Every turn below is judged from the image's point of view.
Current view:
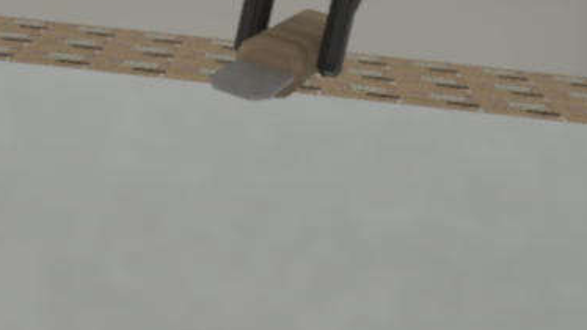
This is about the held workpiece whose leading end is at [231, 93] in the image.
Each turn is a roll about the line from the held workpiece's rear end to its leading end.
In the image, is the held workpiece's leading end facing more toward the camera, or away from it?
toward
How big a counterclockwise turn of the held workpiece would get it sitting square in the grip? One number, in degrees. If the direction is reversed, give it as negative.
6
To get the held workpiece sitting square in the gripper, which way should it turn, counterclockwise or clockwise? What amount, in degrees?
6° counterclockwise
